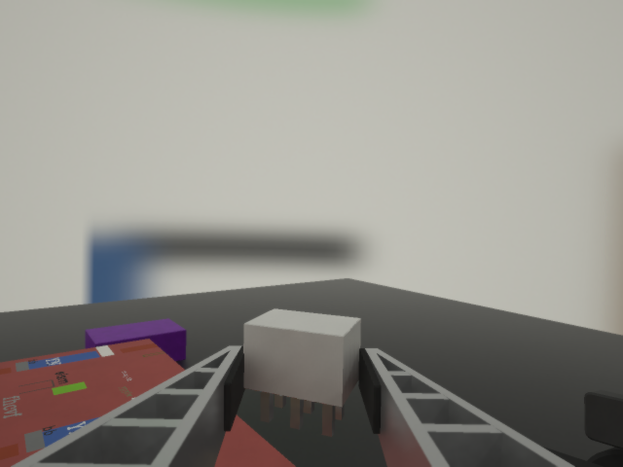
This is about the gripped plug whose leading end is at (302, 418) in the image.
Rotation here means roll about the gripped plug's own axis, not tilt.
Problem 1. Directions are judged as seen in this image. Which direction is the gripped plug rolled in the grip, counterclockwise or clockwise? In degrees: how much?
21.0° clockwise
